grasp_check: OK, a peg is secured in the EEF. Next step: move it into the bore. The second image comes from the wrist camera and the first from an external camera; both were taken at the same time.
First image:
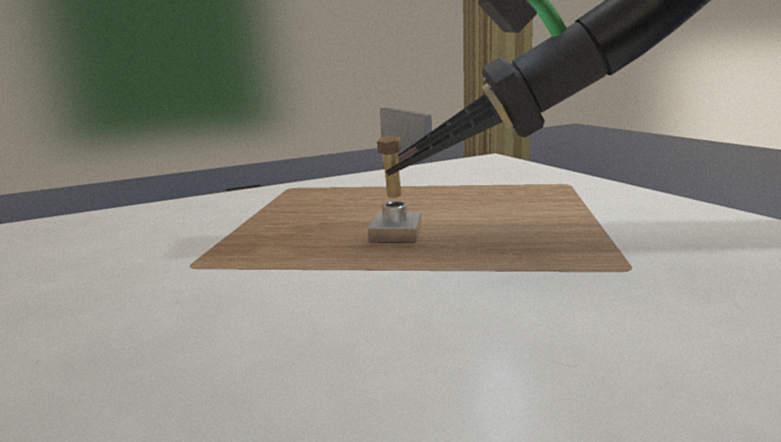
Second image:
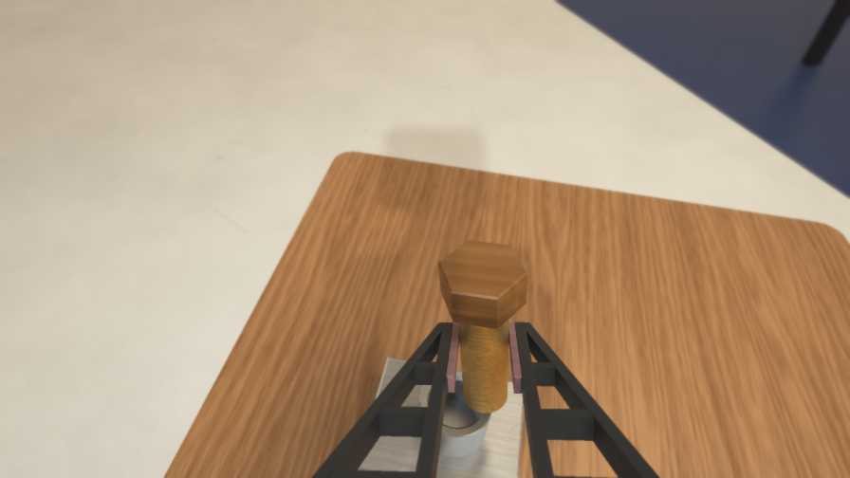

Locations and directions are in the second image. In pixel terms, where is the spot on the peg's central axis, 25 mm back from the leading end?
[484, 345]
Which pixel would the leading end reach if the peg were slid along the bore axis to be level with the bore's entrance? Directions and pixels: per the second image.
[482, 404]
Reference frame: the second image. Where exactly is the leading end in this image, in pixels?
[485, 393]
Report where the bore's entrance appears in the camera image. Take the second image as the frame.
[455, 401]
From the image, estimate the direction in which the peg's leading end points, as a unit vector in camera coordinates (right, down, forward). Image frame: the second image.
[0.09, 0.76, 0.65]
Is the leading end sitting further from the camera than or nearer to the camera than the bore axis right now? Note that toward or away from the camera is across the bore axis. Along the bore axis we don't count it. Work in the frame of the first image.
Further
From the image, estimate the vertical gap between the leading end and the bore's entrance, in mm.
7.0
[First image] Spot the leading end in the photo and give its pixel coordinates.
[394, 194]
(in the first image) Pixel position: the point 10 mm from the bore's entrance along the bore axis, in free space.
[394, 194]
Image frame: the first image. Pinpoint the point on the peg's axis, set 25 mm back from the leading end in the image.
[391, 171]
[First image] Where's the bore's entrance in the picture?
[394, 204]
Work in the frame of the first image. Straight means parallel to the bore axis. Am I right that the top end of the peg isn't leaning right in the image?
Yes
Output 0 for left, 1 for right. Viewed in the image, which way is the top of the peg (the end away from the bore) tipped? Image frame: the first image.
0
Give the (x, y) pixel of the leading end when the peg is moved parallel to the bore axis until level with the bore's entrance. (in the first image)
[394, 201]
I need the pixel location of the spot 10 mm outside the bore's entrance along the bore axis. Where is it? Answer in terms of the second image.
[458, 385]
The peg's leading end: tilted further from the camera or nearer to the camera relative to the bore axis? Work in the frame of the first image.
Further
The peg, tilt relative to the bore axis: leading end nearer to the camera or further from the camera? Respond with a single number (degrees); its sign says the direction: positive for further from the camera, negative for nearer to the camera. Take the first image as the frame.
8
